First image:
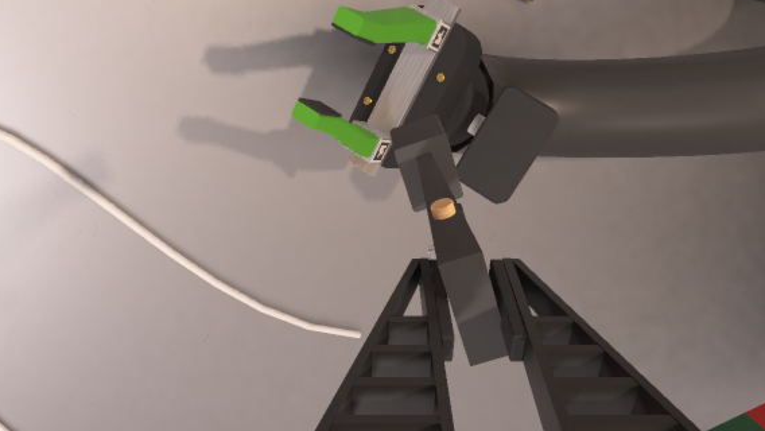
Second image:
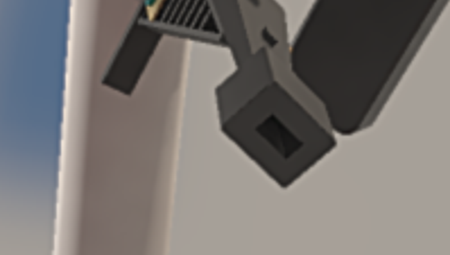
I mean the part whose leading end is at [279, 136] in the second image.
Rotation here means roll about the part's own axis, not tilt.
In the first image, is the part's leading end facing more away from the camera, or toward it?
Away
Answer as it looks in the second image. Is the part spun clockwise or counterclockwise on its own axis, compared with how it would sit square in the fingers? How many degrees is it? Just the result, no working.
18 deg clockwise
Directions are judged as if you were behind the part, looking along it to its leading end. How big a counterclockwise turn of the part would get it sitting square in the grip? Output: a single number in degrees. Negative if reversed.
-18
